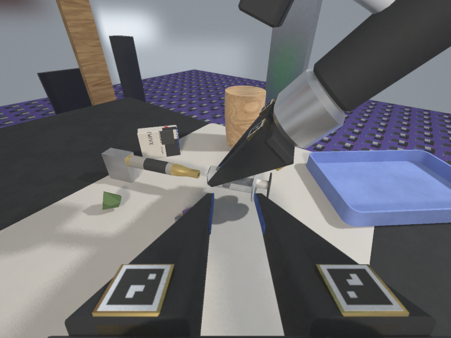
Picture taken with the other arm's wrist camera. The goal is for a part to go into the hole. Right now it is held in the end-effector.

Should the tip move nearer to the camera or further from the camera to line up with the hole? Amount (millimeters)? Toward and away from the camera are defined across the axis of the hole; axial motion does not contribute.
Hard to tell from this view: probably between 10.0 mm nearer and 5.0 mm further. A closer look or another angle would help.
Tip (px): (200, 174)
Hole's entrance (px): (198, 174)
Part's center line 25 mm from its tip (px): (220, 177)
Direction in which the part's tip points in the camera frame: [-0.96, -0.15, 0.26]
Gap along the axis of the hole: 3.4 mm
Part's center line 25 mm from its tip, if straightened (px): (220, 178)
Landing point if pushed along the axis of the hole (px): (198, 173)
